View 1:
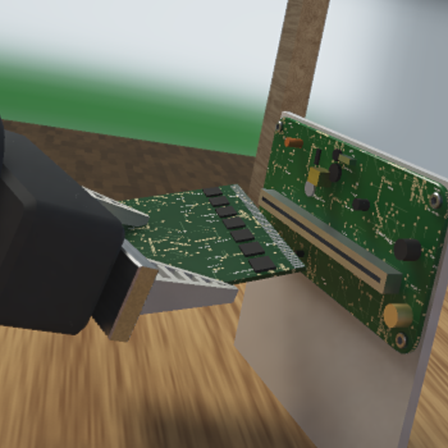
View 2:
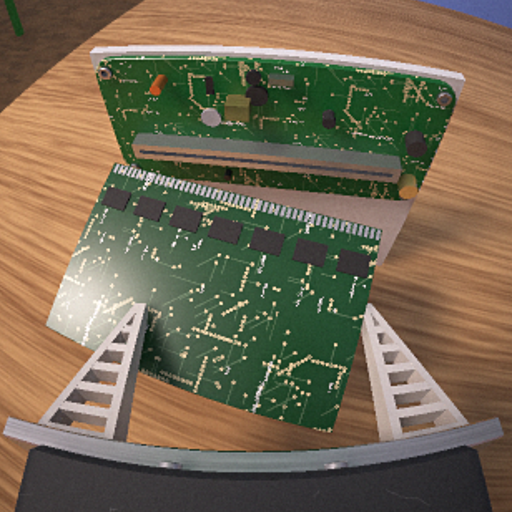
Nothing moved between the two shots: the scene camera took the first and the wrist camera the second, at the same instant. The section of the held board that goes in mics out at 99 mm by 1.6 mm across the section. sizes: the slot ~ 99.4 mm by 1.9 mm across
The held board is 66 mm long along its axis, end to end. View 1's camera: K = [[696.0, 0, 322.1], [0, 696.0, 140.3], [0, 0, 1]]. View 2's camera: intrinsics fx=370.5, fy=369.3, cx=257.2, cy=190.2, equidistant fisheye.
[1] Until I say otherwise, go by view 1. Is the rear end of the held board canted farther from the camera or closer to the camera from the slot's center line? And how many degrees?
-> 14 degrees farther
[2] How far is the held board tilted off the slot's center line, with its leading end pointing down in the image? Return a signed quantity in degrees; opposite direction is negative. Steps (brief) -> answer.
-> Leading end at (266, 220)
50 mm back along its center line: (140, 241)
If it were straight, that would be at (145, 213)
The difference has a component of 28.2 px down in the image
At about 2.7 px/mm, that's 28.2 / 2.7 = 10.4 mm
Its rear end leans asin(10.4 / 50) = 12° that way, so its leading end points up in the image
Final answer: -12
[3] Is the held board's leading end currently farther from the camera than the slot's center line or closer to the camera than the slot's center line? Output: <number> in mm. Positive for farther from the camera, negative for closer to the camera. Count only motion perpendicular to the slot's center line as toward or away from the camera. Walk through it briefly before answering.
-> View 1: leading end at (266, 220), slot at (312, 233)
View 2: leading end at (237, 194), slot at (262, 162)
Let g be the gap along the axis, d the offset away from view 1's camera, and s the offset downward in view 1
s ≈ -4.4 mm
In view 1 it looks 18.7 mm out along the axis: 0.85 g + 0.52 d = 18.7
In view 2 it looks -6.3 mm across the axis (right is positive): -0.91 d + 0.42 s = -6.3
Solving: g = 19.0 mm, d = 4.9 mm
Final answer: 4.9
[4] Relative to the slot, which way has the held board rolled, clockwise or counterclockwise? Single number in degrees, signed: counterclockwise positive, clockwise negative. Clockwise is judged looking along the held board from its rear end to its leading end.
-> 0
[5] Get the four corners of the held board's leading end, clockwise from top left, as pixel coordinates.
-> (239, 185), (303, 263), (304, 267), (239, 188)
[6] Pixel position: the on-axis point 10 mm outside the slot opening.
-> (291, 232)
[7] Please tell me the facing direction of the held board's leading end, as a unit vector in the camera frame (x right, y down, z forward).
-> [0.94, -0.12, 0.33]
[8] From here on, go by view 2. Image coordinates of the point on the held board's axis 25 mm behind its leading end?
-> (213, 263)
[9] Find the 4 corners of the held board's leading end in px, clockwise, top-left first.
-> (120, 163), (374, 227), (373, 229), (121, 165)
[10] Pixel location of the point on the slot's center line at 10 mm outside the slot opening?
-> (258, 181)
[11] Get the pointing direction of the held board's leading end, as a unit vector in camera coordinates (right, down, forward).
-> [0.29, -0.87, 0.39]
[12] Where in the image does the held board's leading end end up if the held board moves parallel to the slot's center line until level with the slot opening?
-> (246, 155)
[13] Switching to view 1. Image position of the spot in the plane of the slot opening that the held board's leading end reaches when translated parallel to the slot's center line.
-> (306, 222)
